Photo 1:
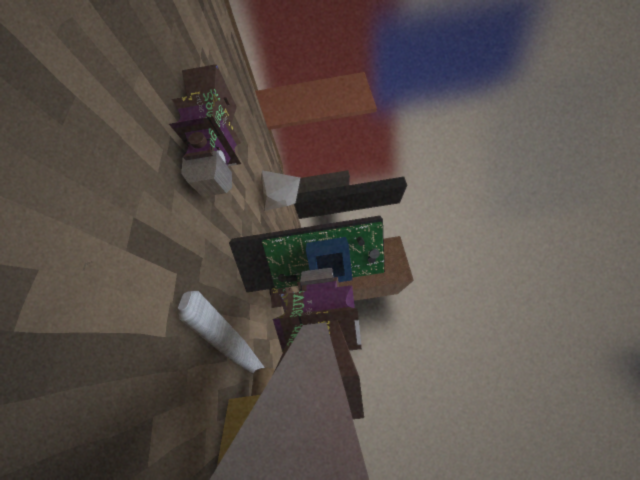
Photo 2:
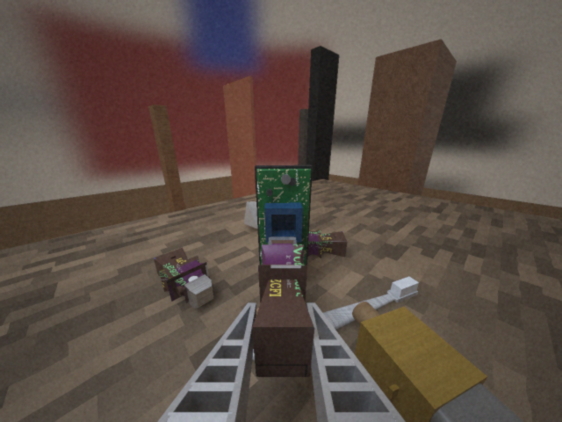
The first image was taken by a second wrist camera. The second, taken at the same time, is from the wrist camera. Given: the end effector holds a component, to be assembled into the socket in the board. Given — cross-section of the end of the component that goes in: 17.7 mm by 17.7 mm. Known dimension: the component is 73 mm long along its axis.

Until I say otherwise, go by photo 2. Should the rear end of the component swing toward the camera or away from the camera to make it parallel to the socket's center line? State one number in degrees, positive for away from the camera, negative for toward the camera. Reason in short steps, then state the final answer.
If it were straight, the component would be seen about 30° from end-on
It's seen about 32° from end-on
Its rear end leans 32 - 30 = 2° away from the camera, so its leading end points toward the camera
Answer: -2
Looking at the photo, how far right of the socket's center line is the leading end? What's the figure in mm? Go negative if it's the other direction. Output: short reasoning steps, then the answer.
Leading end at [282, 245], socket at [283, 225]
Gap along the axis ≈ 15.4 mm
Pushed straight in, it lands at [281, 235]
Its miss has a component of 3.0 px left
Scale that way ≈ 1.31 px/mm
Offset = 3.0 / 1.31 = 2.3 mm
Answer: -2.3
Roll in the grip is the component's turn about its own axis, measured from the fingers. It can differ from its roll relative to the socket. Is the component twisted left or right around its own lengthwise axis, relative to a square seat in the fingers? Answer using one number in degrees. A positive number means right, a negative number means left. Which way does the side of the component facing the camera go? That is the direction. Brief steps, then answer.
Across its leading end, its midline runs from [272, 245] to [291, 245]
Square in the fingers, that would run from [272, 245] to [291, 245]
So it's rolled about 0°
Answer: 0
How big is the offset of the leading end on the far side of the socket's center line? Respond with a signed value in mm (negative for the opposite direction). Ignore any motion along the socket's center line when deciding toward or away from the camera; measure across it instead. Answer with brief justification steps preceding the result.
Photo 2: leading end at [282, 245], socket at [283, 225]
Photo 1: leading end at [319, 278], socket at [330, 266]
Let g be the gap along the axis, d the offset away from photo 2's camera, and s the offset to the right in photo 2
s ≈ -2.3 mm
In photo 2 it looks 13.3 mm out along the axis: 0.41 g + 0.91 d + 0.02 s = 13.3
In photo 1 it looks 6.5 mm out along the axis: 0.51 g + 0.07 d + 0.86 s = 6.5
Solving: g = 15.6 mm, d = 7.6 mm
Answer: 7.6
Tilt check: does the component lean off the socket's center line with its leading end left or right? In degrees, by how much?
right, 2 degrees
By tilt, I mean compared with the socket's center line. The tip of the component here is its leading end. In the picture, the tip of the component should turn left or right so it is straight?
left
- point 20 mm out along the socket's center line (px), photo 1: [332, 283]
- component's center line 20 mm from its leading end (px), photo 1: [319, 298]
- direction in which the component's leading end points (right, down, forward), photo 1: [0.00, -0.40, 0.92]
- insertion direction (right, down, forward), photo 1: [-0.04, -0.42, 0.91]
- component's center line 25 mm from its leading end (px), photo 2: [282, 268]
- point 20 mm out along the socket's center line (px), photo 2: [285, 238]
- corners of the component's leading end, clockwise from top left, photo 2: [272, 236], [292, 236], [291, 253], [272, 253]
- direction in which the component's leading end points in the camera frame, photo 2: [0.00, -0.40, 0.92]
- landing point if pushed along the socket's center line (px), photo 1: [318, 266]
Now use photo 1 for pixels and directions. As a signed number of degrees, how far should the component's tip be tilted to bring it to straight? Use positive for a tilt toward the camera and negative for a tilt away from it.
+2°
